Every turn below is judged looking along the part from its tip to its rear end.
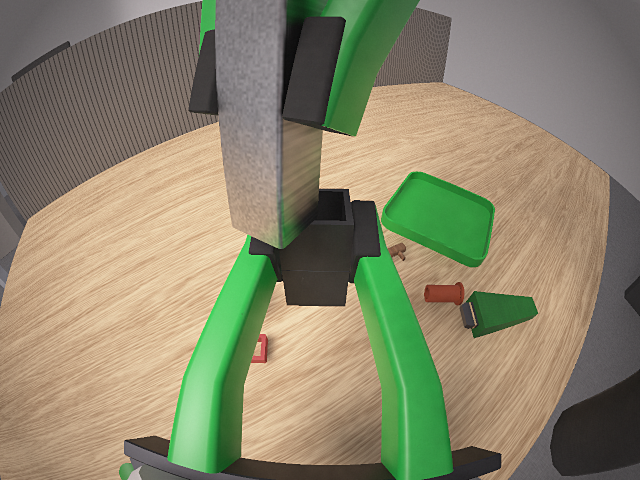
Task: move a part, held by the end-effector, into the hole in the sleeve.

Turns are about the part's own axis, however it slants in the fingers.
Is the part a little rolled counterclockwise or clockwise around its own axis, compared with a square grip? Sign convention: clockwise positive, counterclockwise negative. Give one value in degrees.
-3
